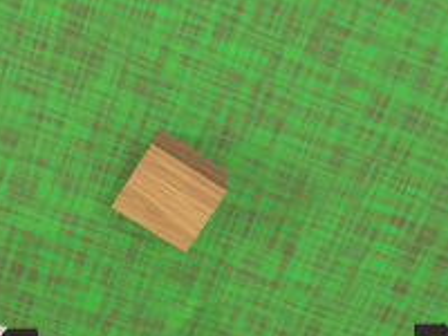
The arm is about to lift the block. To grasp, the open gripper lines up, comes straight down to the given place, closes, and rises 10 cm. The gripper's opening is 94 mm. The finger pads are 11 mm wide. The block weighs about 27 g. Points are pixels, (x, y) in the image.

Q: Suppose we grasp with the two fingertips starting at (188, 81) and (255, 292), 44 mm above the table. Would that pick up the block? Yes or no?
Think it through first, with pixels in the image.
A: Way in: clear.
Between the pads: nothing. They close 7 mm short of it.
Answer: No
